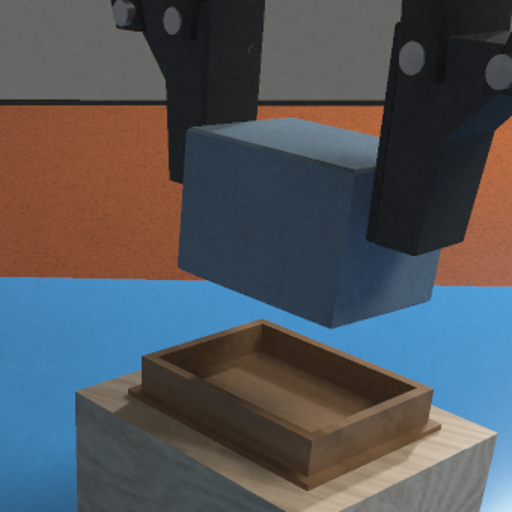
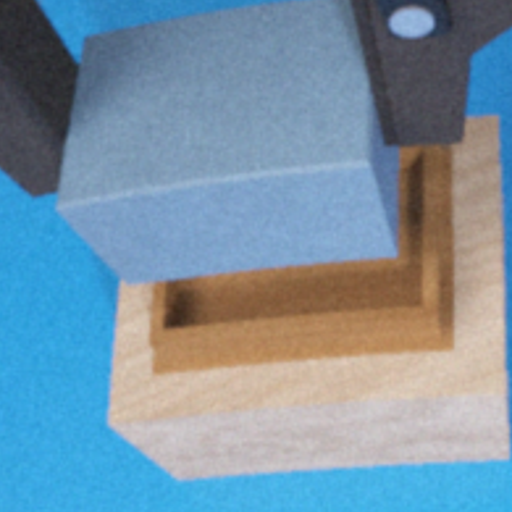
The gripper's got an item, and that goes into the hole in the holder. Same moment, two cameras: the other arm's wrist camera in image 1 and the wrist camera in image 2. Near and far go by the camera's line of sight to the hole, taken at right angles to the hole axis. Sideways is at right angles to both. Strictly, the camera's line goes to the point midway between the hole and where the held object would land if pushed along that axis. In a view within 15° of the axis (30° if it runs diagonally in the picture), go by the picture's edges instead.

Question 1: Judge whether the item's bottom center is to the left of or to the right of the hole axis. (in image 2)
left
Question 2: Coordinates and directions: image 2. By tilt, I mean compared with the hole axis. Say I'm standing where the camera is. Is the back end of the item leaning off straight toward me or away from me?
Toward
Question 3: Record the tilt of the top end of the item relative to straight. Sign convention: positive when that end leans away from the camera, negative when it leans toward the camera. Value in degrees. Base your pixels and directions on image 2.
-2.0°
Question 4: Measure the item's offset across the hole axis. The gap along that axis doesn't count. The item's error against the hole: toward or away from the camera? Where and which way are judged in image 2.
Toward
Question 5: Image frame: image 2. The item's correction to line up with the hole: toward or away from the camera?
Away
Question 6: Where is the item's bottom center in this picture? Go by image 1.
(300, 285)
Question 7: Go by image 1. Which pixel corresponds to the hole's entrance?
(284, 371)
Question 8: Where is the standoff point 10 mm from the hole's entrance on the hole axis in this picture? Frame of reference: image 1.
(288, 325)
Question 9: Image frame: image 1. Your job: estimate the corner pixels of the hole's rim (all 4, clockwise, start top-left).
(157, 356), (262, 323), (417, 387), (311, 432)
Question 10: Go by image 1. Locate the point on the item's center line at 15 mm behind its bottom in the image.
(311, 207)
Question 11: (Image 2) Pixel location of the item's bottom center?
(263, 186)
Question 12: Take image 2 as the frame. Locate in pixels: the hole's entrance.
(292, 233)
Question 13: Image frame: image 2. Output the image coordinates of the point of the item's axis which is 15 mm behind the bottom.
(237, 136)
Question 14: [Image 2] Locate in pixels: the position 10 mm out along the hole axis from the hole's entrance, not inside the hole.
(279, 203)
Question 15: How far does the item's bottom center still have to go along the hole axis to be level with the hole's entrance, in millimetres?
18 mm
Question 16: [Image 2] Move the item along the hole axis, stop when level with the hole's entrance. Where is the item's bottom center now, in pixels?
(289, 241)
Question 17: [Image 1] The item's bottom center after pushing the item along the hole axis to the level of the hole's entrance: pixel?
(291, 370)
